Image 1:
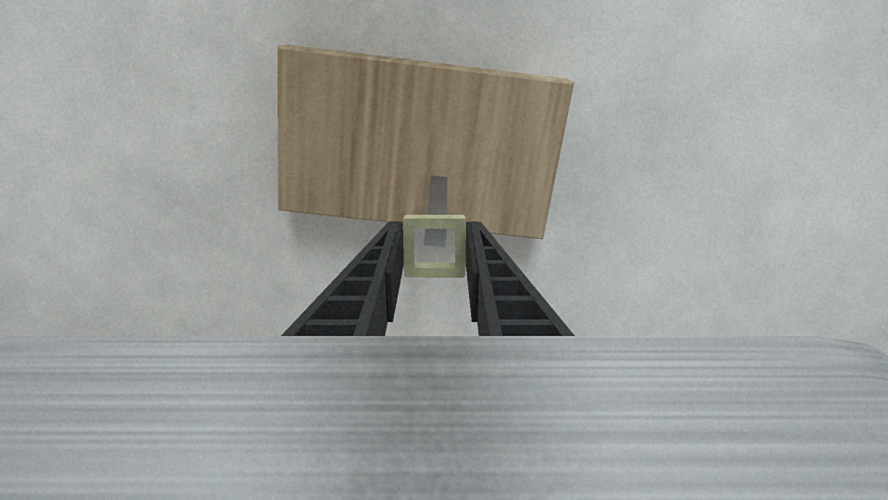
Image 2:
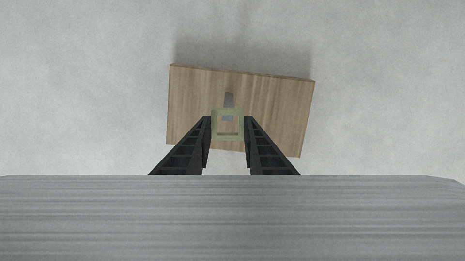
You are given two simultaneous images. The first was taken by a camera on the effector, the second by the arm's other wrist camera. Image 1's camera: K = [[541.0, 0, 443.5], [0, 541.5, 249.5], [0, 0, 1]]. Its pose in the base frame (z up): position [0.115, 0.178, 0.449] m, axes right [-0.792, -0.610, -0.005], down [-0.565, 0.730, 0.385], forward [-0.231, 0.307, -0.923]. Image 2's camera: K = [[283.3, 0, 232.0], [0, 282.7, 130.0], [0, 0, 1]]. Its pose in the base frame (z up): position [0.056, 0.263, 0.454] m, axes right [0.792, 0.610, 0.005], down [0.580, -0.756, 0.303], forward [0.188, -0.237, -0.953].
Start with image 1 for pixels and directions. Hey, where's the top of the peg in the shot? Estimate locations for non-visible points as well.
(435, 236)

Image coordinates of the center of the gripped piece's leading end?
(434, 243)

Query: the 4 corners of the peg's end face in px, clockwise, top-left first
(425, 224), (447, 227), (444, 247), (423, 244)

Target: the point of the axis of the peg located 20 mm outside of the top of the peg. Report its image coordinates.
(433, 262)

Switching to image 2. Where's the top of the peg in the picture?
(228, 115)

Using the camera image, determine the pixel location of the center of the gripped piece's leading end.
(227, 122)

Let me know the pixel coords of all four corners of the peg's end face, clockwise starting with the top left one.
(222, 109), (234, 110), (233, 121), (221, 120)

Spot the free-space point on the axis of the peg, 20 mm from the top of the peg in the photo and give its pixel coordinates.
(227, 125)

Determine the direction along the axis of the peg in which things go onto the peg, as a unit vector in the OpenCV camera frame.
[-0.01, -0.30, 0.95]

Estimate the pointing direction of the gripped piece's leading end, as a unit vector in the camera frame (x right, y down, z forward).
[-0.01, -0.36, 0.93]

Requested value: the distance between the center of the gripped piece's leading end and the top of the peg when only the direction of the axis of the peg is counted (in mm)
10.1 mm

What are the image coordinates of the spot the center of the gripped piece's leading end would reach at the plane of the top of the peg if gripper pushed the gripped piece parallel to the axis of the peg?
(227, 118)

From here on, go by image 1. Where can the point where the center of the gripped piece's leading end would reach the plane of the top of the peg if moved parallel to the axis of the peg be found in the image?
(435, 231)

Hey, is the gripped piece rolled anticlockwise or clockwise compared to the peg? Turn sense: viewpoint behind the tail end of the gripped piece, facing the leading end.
Anticlockwise

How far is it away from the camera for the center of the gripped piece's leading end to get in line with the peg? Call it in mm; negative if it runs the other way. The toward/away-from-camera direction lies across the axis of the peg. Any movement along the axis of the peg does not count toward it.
+1.5

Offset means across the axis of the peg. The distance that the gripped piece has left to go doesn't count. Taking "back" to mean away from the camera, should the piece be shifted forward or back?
back
